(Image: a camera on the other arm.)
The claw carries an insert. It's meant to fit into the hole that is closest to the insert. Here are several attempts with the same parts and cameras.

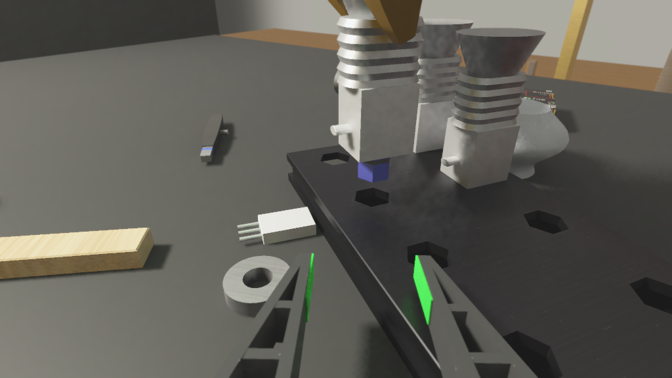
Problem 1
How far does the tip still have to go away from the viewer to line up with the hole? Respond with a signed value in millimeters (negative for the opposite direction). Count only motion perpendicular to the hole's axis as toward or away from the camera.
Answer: 0.0

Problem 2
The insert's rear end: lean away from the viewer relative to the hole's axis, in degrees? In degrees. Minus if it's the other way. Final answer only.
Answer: 0

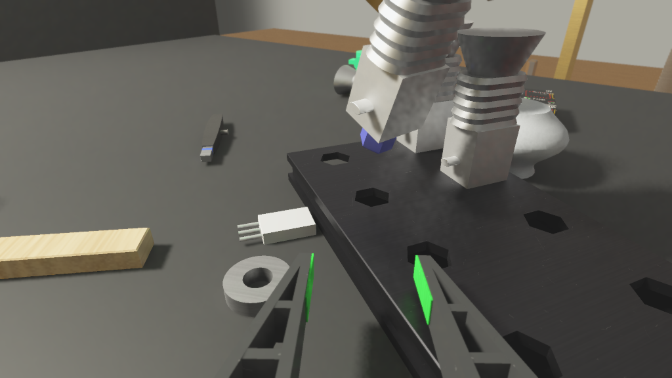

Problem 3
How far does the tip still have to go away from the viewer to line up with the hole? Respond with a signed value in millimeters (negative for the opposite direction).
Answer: -5.4

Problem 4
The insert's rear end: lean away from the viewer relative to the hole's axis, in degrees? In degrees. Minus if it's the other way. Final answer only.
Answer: -17

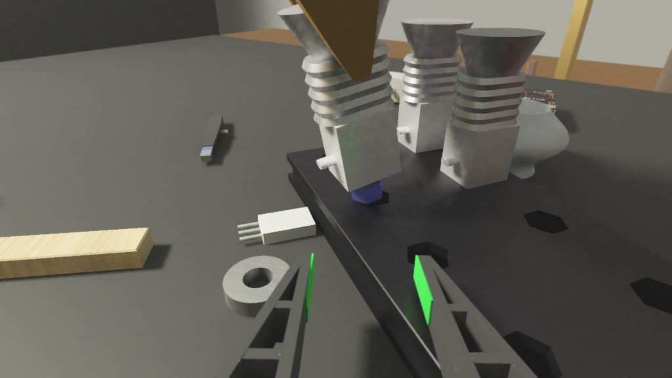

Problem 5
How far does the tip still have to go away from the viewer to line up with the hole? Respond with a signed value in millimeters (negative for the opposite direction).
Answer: 1.0

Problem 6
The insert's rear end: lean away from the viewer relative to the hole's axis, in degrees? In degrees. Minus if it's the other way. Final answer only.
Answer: -6

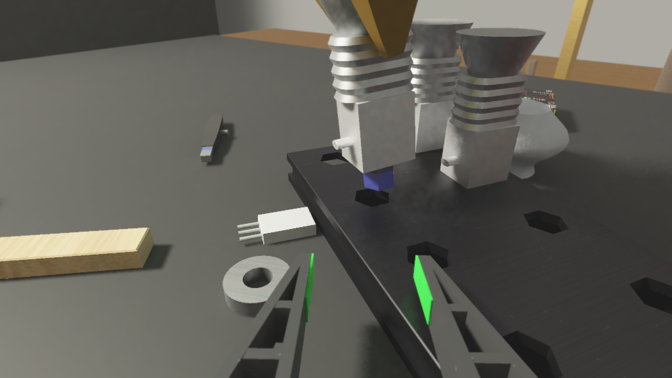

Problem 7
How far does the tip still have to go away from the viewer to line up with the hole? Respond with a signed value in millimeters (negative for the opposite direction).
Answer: -1.5

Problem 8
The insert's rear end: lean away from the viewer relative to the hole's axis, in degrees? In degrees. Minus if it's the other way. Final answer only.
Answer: 0
